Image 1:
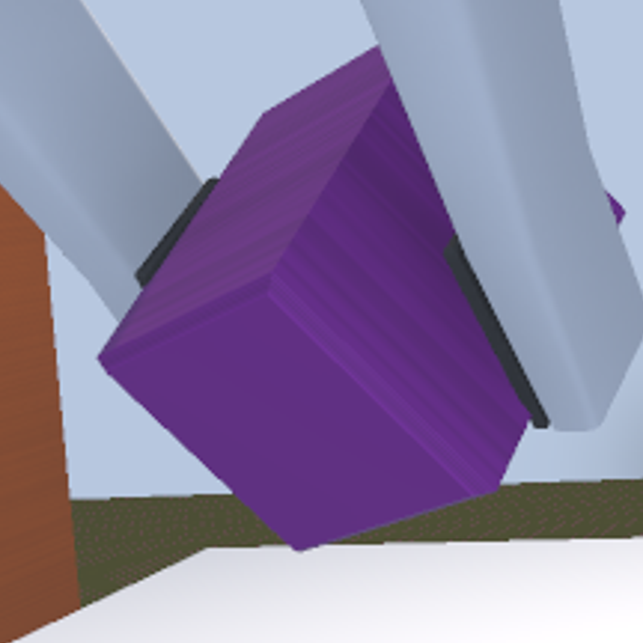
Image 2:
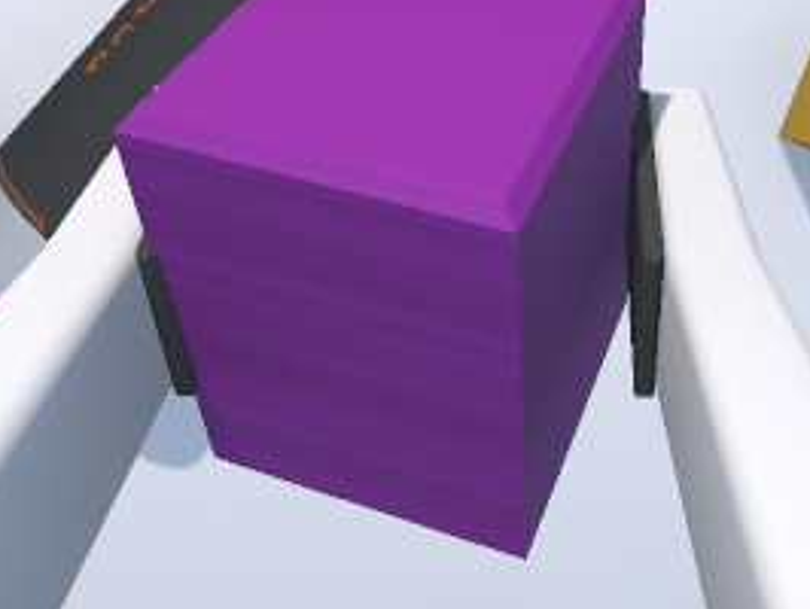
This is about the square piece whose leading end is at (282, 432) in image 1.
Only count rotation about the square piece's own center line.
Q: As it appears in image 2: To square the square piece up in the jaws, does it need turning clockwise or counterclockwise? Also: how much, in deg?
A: 19° counterclockwise
